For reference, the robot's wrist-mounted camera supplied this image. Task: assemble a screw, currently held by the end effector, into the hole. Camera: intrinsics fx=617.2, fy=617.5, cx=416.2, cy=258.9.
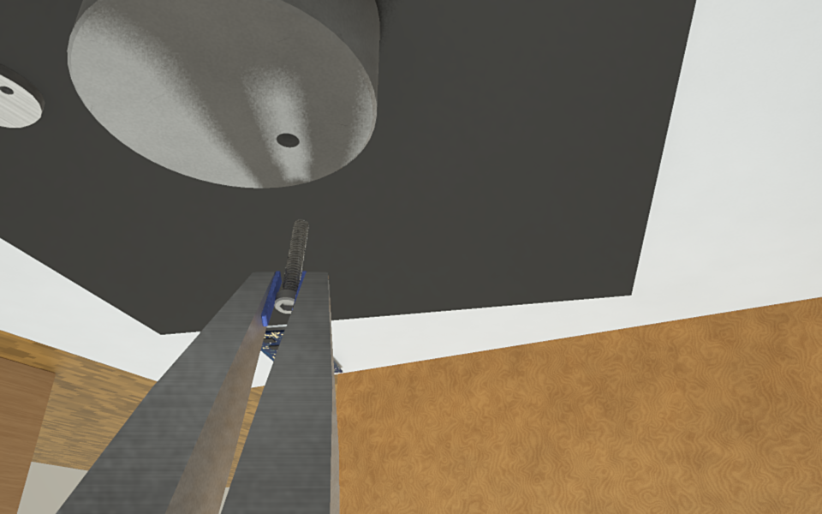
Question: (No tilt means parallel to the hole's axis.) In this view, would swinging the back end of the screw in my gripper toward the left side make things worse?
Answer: Yes

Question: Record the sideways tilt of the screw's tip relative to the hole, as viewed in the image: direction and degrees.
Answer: Right, 3°

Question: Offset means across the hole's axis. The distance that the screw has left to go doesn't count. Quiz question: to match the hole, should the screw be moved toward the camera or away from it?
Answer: Toward it

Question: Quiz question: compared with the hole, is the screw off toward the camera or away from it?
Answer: Away from it

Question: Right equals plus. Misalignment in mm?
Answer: 6.8 mm

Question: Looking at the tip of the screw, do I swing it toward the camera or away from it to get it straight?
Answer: Toward
